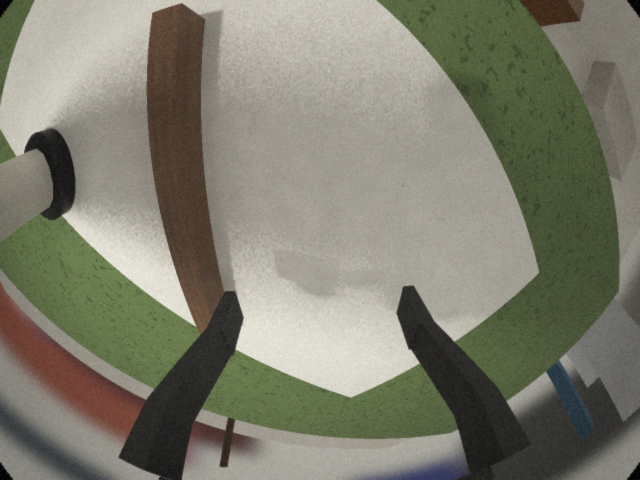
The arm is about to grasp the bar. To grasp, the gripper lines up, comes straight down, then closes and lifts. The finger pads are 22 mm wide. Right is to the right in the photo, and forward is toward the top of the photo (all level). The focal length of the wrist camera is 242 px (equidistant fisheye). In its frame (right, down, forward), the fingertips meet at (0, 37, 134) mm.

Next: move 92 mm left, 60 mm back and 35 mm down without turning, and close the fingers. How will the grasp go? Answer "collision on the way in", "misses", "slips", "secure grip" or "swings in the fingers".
secure grip
